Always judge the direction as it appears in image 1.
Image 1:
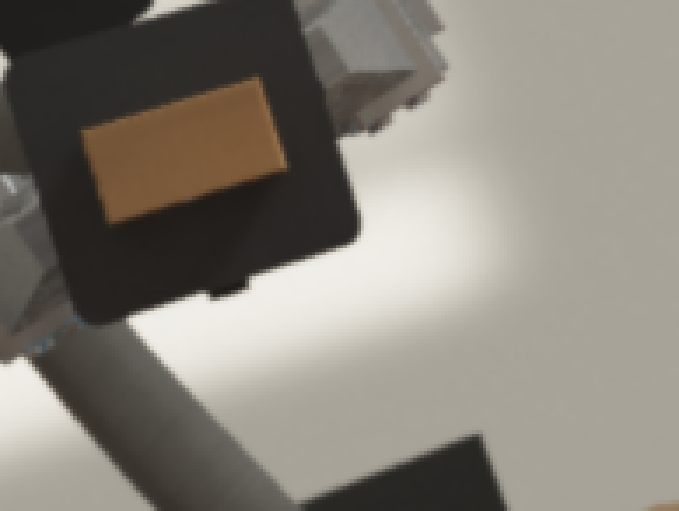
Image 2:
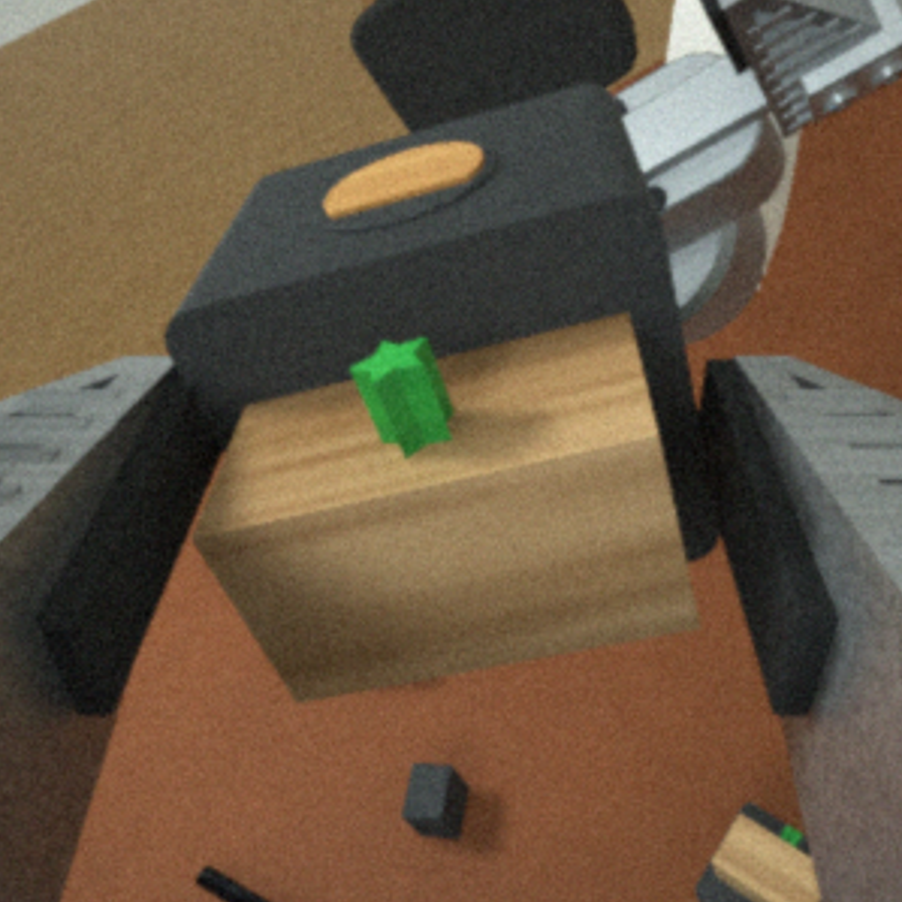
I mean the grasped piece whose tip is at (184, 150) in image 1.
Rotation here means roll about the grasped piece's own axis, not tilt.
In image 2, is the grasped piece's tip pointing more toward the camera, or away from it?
Away
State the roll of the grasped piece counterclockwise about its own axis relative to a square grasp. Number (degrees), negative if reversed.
-16
